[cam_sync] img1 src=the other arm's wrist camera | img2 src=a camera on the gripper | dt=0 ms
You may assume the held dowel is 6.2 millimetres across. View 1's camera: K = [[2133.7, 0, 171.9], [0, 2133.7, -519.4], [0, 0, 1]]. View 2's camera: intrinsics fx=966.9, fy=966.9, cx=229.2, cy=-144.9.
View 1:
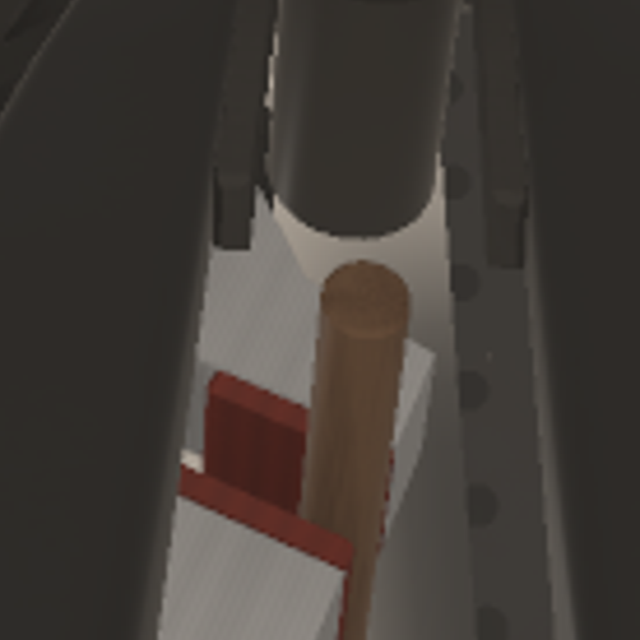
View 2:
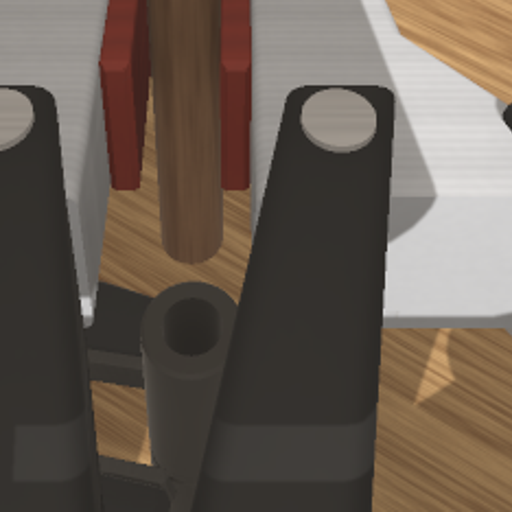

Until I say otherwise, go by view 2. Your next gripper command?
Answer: Shift the held dowel 1.9 mm towards the camera. Then slide it straight in.
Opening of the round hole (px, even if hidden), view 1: (350, 172)
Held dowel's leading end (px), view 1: (366, 295)
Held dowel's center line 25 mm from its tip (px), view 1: (342, 503)
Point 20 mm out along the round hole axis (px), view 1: (331, 357)
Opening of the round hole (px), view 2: (191, 326)
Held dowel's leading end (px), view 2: (192, 239)
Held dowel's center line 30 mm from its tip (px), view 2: (184, 15)
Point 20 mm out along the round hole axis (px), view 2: (187, 204)
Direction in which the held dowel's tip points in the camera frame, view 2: [0.00, 0.84, 0.54]
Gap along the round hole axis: 12.0 mm
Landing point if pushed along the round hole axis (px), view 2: (194, 309)
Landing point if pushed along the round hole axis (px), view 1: (379, 180)
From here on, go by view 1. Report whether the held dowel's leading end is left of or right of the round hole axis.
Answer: Right
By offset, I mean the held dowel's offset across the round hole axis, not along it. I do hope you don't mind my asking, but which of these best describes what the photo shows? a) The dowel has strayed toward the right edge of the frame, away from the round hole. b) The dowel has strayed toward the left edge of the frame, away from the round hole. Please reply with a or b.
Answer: a
